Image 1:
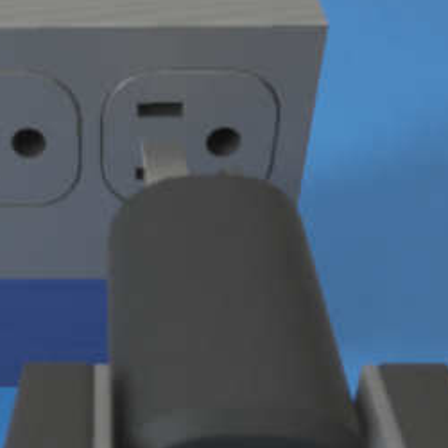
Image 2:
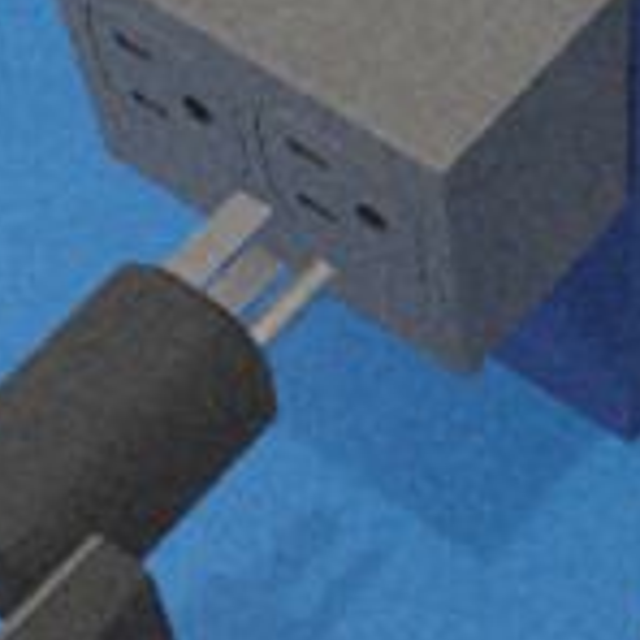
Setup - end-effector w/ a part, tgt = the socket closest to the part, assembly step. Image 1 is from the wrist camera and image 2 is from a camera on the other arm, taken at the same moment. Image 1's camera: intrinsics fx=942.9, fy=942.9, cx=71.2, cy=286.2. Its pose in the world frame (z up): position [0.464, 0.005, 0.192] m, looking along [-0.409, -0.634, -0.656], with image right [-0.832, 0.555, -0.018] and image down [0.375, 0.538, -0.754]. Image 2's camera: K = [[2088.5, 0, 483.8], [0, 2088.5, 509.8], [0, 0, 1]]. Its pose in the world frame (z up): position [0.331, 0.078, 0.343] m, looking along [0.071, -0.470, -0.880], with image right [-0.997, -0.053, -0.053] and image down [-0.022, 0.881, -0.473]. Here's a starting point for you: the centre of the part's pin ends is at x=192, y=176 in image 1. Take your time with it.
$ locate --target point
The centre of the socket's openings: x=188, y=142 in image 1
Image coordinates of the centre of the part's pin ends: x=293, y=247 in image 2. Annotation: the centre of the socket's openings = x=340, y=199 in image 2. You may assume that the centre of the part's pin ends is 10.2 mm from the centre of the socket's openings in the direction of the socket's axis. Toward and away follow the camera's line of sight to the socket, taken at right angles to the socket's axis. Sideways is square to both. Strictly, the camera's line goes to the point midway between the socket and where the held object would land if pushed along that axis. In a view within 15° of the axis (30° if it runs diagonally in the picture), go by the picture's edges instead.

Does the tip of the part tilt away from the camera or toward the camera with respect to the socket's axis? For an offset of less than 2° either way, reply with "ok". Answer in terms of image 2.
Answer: ok

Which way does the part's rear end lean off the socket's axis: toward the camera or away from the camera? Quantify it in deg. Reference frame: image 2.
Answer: 0°
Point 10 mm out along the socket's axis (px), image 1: x=193, y=175
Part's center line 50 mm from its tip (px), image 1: x=224, y=407
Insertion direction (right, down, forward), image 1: [0.02, -0.66, 0.75]
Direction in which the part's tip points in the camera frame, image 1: [0.02, -0.65, 0.76]
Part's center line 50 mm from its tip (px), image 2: x=48, y=498
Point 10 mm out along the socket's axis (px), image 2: x=294, y=246
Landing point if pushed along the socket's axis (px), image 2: x=339, y=199
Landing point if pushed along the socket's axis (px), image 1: x=187, y=142
